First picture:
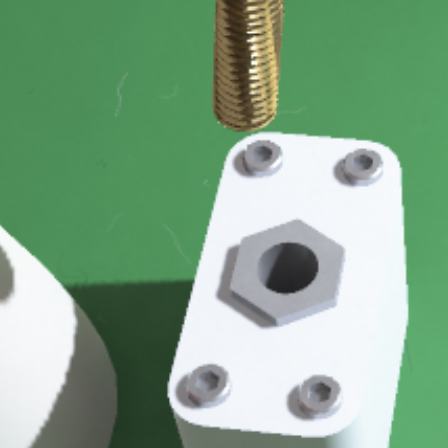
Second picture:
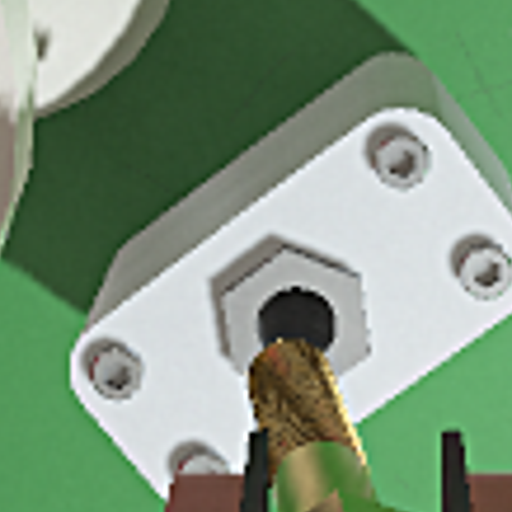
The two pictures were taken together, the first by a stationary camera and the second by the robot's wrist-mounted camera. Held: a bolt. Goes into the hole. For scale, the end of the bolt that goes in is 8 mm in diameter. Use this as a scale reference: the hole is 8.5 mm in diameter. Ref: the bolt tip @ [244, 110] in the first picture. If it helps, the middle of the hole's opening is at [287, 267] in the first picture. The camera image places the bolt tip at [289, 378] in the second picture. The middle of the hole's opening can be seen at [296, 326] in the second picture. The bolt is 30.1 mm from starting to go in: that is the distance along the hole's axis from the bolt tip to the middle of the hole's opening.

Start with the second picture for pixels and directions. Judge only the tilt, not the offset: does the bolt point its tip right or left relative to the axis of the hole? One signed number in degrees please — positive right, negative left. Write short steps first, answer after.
Tip at [289, 378]
20 mm back along its center line: [316, 467]
If it were straight, that would be at [281, 455]
The difference has a component of 35.8 px right
At about 12.38 px/mm, that's 35.8 / 12.38 = 2.9 mm
Its back end leans asin(2.9 / 20) = 8° that way, so its tip points left
So: -8

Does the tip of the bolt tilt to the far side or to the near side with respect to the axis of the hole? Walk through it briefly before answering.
Tip at [289, 378]
20 mm back along its center line: [316, 467]
If it were straight, that would be at [281, 455]
The difference has a component of 9.9 px to the far side
At about 11.59 px/mm, that's 9.9 / 11.59 = 0.9 mm
Its back end leans asin(0.9 / 20) = 3° that way, so its tip points to the near side
So: near side

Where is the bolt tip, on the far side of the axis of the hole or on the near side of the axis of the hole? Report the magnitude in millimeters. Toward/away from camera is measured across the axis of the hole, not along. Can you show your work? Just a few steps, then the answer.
The second picture: tip at [289, 378], hole at [296, 326]
The first picture: tip at [244, 110], hole at [287, 267]
Let g be the gap along the axis, d the offset away from the second picture's camera, and s the offset to the right in the second picture
s ≈ -0.2 mm
In the second picture it looks 4.7 mm out along the axis: 0.29 g + 0.96 d = 4.7
In the first picture it looks 19.9 mm out along the axis: 0.57 g - 0.72 d + 0.4 s = 19.9
Solving: g = 29.8 mm, d = -4.1 mm
So: 4.1 mm to the near side
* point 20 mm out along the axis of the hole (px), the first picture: [273, 179]
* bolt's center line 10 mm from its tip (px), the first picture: [247, 52]
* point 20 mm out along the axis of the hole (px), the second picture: [290, 386]
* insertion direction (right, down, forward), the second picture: [0.00, -0.41, 0.91]
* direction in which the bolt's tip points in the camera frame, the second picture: [-0.14, -0.45, 0.88]
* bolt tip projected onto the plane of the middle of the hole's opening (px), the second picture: [298, 288]
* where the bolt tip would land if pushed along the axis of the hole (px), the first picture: [268, 249]
